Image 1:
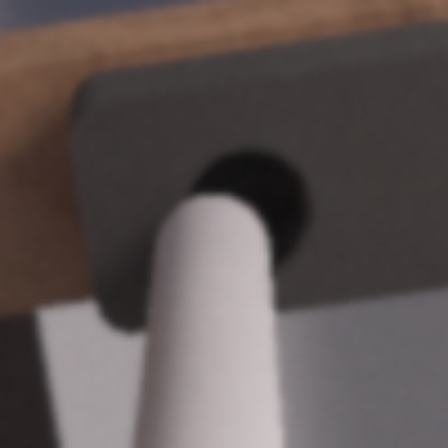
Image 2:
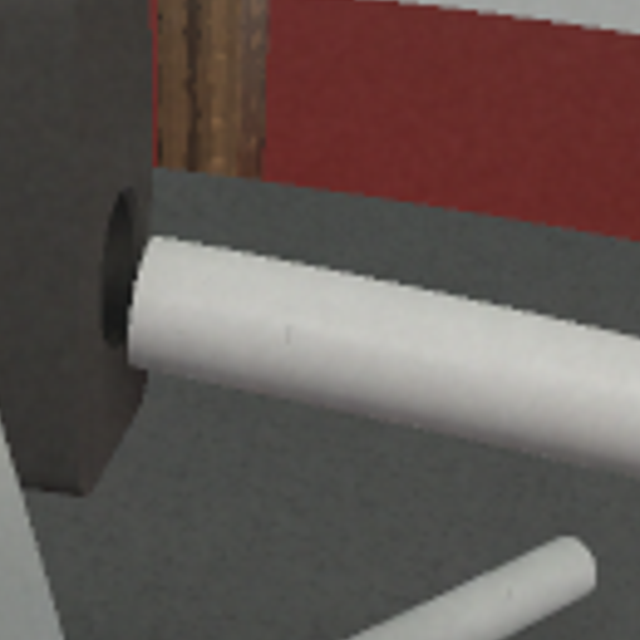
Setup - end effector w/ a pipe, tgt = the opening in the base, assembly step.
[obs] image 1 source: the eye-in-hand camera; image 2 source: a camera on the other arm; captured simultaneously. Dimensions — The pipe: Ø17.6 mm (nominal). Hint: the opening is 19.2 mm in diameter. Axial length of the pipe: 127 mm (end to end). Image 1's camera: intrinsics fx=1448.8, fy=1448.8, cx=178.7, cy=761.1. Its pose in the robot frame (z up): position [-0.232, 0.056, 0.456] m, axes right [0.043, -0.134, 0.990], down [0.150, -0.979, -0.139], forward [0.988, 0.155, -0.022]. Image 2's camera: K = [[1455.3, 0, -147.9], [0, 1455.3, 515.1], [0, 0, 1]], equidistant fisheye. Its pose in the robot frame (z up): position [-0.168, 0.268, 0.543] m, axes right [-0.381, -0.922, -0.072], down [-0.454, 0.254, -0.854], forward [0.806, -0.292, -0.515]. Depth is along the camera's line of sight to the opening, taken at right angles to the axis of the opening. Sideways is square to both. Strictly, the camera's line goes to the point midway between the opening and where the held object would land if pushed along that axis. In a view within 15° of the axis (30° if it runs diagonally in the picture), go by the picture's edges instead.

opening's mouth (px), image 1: [246, 216]
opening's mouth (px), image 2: [121, 267]

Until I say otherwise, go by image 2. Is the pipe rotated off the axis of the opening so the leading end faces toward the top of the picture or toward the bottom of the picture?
up

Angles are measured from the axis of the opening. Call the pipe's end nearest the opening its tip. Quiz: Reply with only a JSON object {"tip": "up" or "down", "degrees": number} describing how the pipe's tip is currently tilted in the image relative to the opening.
{"tip": "up", "degrees": 4}
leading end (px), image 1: [211, 253]
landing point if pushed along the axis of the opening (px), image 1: [210, 250]
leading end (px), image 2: [143, 301]
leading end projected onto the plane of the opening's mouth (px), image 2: [129, 299]
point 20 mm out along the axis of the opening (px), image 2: [275, 286]

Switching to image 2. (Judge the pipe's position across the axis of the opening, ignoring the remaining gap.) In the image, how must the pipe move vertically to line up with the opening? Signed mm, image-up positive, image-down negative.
+4 mm

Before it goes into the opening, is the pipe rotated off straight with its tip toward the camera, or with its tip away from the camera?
It's rotated with its tip toward the camera.

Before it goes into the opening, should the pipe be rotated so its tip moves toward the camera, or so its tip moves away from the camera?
It should be rotated so its tip moves away from the camera.

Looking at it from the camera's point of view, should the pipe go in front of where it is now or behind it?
front

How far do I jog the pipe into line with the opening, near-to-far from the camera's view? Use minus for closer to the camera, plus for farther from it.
-6 mm
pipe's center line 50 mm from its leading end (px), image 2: [514, 379]
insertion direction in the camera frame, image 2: [-0.91, -0.16, 0.39]

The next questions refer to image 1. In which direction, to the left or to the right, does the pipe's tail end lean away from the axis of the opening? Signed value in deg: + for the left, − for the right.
5

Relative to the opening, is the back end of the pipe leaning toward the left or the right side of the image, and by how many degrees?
Toward the left side, 5 degrees
